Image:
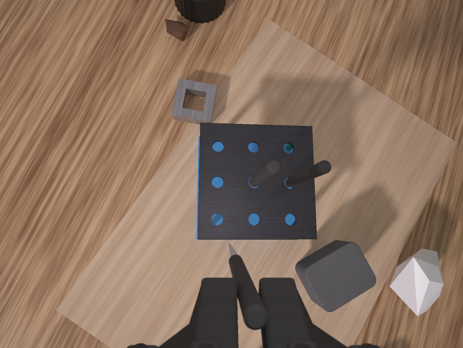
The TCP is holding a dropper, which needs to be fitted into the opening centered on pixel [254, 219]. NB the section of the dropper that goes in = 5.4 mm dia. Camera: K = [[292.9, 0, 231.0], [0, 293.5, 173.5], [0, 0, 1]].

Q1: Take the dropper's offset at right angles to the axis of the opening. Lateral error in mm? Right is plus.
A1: -17.0 mm
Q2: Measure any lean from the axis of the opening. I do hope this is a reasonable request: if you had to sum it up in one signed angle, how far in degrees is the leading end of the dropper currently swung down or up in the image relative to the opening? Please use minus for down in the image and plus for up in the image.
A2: +6°
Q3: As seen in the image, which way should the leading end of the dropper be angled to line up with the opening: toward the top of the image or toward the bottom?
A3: bottom
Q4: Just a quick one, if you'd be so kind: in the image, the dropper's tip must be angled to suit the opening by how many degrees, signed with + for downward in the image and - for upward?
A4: +6°
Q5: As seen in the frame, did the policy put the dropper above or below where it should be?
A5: Below
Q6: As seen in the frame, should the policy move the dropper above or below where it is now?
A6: Above
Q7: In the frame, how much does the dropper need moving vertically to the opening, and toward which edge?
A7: 14.4 mm, toward the top edge
